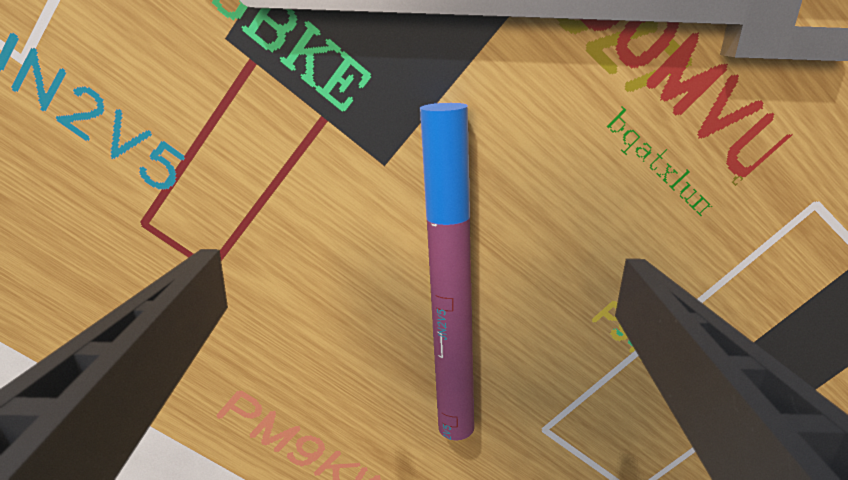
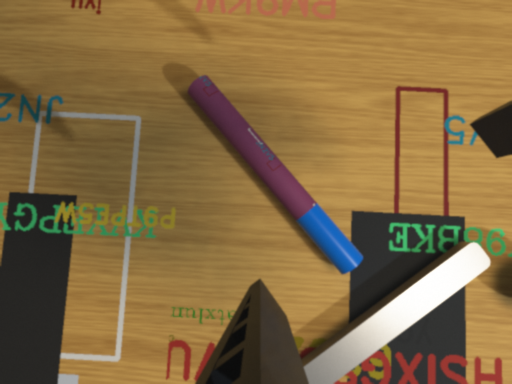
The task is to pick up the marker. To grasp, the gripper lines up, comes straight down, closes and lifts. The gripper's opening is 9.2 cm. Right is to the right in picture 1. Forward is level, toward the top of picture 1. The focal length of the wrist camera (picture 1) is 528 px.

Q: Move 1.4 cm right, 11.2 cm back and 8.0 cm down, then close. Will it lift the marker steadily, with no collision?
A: Yes.

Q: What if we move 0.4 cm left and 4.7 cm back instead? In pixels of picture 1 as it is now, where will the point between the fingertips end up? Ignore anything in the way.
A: (407, 438)

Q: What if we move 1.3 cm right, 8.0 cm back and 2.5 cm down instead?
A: (461, 459)
